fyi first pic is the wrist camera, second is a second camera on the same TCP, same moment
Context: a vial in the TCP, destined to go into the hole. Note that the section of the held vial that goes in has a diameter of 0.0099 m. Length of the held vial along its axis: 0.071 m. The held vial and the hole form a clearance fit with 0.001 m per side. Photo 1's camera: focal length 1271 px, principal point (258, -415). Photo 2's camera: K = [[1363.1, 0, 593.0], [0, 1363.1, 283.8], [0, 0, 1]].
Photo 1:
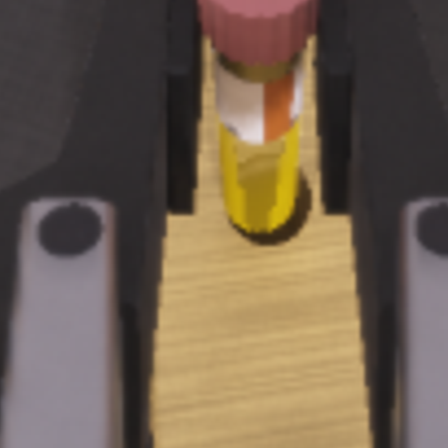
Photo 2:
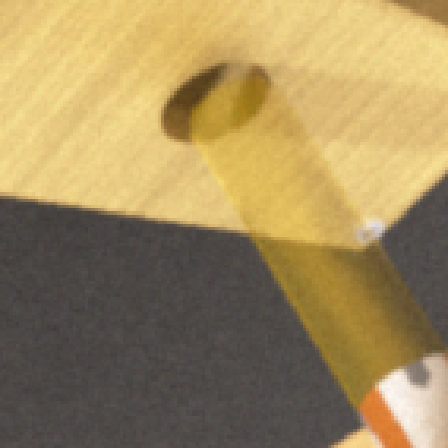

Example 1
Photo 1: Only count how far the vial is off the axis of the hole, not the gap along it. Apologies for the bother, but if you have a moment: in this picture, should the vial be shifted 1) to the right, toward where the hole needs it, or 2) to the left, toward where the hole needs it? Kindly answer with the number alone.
1

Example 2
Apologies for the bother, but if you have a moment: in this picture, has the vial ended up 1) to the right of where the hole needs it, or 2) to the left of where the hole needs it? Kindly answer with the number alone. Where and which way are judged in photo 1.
2
